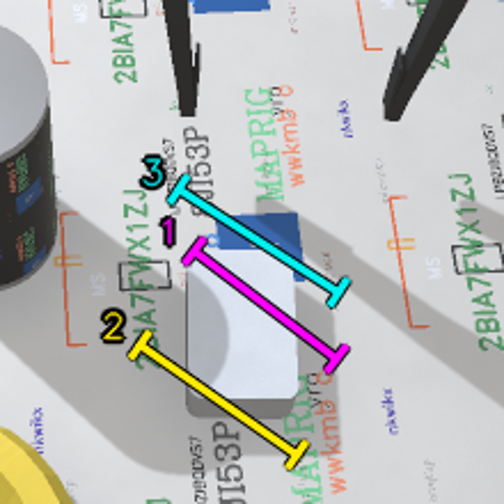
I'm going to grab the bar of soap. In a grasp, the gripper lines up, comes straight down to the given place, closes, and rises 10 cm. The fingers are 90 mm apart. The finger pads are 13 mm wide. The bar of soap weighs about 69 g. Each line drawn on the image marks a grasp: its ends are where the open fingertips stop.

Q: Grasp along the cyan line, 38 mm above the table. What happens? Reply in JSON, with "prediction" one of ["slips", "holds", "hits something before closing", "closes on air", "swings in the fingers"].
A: {"prediction": "closes on air"}
